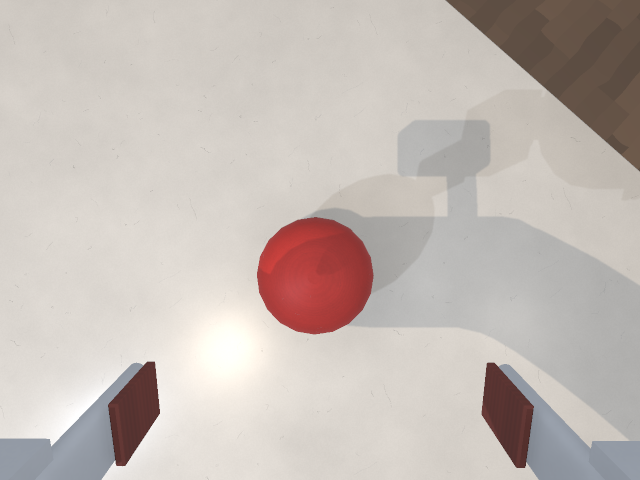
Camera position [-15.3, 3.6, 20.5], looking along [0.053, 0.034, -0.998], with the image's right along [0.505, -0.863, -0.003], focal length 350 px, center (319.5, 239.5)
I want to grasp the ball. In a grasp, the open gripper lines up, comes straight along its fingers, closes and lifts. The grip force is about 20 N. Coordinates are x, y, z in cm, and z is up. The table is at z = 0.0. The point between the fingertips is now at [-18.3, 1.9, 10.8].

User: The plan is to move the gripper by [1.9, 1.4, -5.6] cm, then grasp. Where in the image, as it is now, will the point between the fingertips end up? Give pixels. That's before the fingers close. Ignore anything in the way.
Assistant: [315, 285]

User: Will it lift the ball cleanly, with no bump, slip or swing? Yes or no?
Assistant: No
